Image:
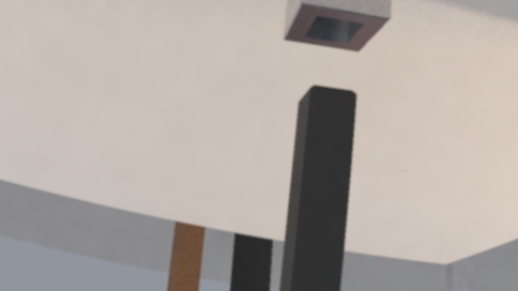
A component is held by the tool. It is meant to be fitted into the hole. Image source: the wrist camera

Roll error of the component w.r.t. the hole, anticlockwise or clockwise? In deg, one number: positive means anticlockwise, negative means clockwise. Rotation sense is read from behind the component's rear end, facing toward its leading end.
0.0
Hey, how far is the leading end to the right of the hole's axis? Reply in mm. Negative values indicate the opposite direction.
-0.2
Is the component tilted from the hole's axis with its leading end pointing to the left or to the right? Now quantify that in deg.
Left, 0.1°
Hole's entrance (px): (333,30)
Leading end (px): (326,94)
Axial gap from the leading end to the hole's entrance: 17.4 mm
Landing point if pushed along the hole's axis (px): (332,30)
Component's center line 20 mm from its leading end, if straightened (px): (319,171)
